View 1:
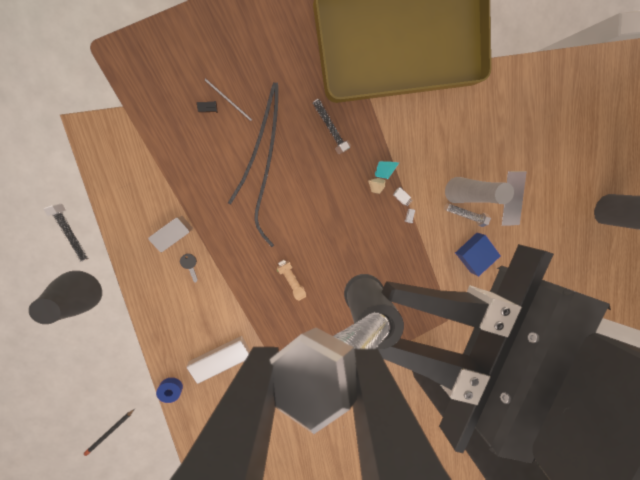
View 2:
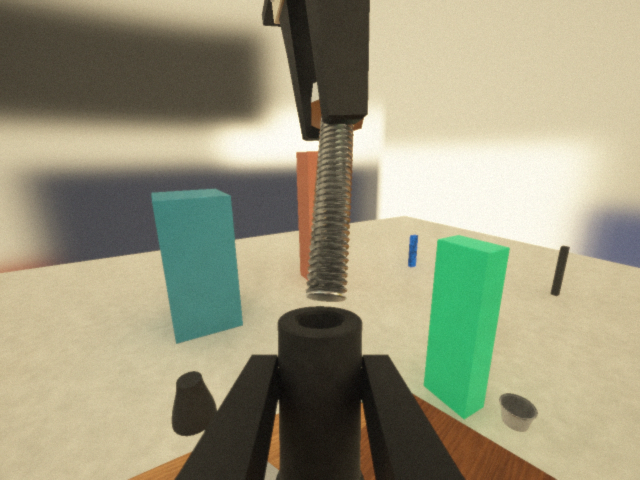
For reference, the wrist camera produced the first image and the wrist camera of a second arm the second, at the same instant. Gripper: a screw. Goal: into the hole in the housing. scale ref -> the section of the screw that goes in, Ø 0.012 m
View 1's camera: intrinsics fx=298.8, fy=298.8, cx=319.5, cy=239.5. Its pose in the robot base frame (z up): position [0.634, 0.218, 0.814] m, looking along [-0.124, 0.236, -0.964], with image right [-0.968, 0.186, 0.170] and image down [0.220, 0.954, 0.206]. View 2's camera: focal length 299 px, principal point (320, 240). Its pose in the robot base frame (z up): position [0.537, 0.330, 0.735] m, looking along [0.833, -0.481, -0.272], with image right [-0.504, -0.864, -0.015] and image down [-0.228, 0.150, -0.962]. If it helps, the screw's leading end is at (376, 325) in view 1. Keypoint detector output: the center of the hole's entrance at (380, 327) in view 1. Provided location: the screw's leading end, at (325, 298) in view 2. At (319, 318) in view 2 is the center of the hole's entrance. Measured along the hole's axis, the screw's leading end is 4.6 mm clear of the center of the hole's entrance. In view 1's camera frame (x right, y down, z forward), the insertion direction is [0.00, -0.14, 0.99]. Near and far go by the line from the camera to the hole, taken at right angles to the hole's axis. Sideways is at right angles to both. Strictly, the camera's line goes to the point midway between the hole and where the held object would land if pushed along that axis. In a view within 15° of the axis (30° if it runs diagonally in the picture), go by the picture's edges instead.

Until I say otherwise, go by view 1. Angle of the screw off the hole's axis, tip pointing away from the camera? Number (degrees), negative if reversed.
22
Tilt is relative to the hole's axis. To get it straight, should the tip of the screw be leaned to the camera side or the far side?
Lean it 22° to the camera side.
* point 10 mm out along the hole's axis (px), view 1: (384, 337)
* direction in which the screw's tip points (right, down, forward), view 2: [-0.07, 0.93, -0.35]
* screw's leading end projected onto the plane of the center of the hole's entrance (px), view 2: (325, 314)
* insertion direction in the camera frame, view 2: [0.00, 1.00, 0.09]
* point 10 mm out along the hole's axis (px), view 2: (319, 282)
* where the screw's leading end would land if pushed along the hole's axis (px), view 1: (374, 321)
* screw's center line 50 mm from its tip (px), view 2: (335, 149)
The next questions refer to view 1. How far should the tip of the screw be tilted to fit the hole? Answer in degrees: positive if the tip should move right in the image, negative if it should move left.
-15°
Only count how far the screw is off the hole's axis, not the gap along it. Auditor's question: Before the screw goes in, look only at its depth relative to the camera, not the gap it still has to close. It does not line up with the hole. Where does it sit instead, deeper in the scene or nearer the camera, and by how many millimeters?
Nearer the camera, 3.5 mm
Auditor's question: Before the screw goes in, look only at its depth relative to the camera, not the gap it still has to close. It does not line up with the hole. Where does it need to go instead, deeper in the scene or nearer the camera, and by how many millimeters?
Deeper in the scene, 3.5 mm
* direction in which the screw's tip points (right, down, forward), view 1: [0.39, 0.09, 0.92]
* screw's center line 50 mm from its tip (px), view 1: (340, 355)
